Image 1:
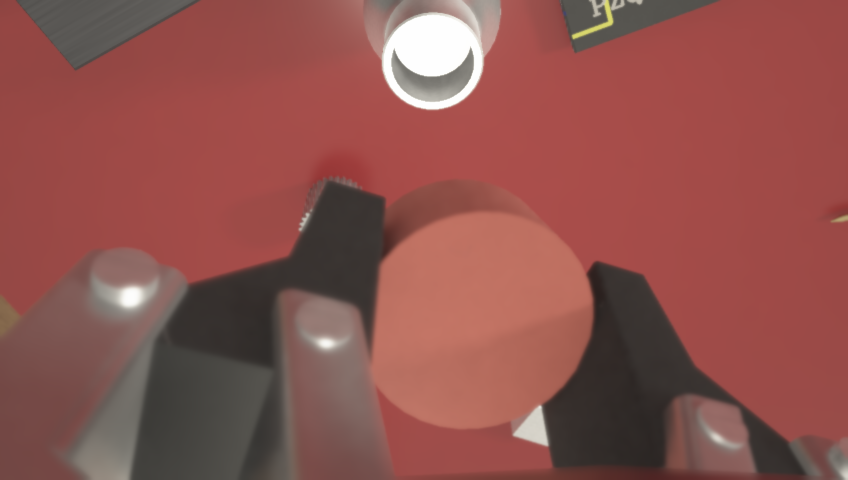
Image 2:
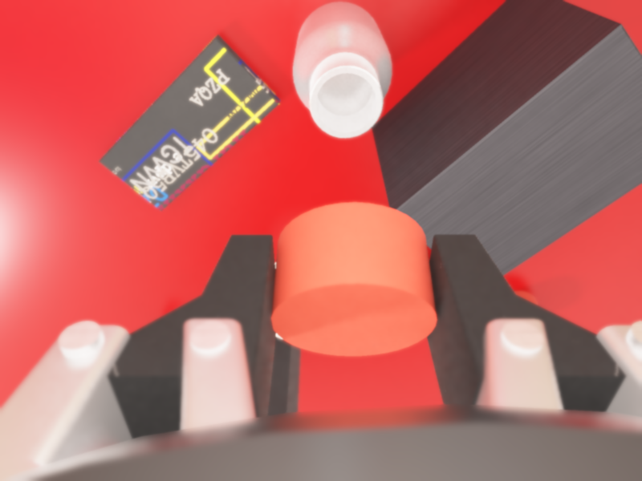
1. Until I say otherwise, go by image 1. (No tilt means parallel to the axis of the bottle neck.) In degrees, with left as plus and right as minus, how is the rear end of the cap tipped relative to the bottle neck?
-8°
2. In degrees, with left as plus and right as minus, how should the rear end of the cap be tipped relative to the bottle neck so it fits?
+8°
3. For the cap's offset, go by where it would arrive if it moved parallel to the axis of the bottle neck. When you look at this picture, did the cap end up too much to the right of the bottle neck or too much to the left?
right
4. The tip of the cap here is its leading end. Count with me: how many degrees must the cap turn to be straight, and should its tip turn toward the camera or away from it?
18 degrees, toward the camera.
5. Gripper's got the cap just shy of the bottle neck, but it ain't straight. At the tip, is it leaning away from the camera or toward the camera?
Away
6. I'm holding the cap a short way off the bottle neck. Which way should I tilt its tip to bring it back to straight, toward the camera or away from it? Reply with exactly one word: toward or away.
toward
